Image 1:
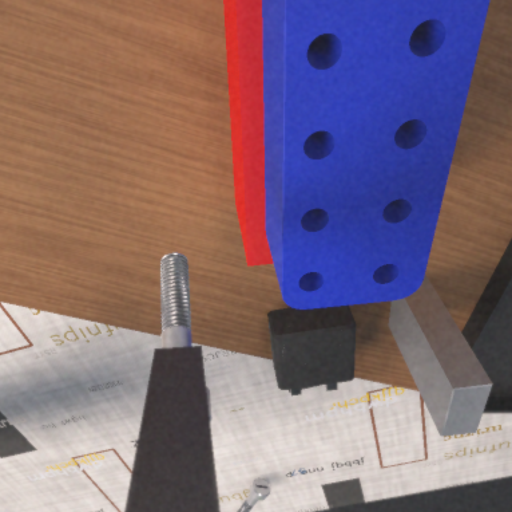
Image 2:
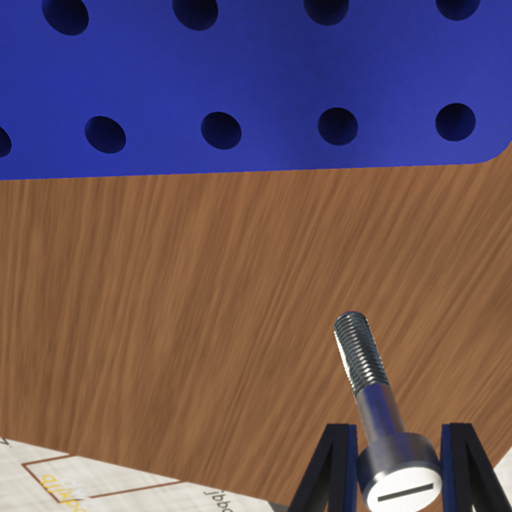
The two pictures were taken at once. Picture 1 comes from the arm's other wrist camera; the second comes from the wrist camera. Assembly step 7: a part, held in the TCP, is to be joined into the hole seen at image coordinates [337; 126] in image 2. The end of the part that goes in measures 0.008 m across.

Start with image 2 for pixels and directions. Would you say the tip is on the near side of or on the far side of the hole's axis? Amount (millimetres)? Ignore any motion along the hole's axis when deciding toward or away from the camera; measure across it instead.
41.7 mm to the far side
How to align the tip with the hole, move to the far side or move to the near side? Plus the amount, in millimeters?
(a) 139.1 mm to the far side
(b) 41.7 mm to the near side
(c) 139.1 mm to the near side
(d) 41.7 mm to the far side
b
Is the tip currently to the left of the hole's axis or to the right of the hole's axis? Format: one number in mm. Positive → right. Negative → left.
6.9
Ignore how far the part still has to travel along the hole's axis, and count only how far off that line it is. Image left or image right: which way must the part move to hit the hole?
Image left
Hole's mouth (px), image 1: [314, 220]
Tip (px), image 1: [174, 260]
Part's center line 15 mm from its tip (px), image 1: [175, 305]
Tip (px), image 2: [350, 323]
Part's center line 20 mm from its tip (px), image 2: [370, 384]
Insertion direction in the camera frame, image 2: [0.00, -0.62, 0.78]
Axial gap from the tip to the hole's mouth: 12.4 mm
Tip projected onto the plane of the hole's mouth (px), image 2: [352, 290]
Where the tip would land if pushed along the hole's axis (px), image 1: [173, 235]
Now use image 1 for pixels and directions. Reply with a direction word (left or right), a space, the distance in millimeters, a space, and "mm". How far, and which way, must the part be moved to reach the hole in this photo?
right 41.9 mm
